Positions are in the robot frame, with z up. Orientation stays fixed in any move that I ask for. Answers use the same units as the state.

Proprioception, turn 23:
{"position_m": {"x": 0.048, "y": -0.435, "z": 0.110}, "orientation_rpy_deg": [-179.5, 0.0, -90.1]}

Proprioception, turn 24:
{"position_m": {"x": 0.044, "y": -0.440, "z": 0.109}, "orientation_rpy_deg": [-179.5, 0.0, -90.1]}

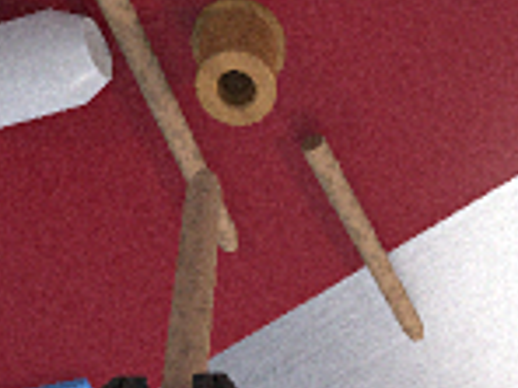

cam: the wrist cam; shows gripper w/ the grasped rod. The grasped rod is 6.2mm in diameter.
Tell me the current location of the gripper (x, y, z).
{"x": 0.044, "y": -0.440, "z": 0.109}

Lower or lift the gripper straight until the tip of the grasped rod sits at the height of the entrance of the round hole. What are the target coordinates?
{"x": 0.044, "y": -0.440, "z": 0.075}
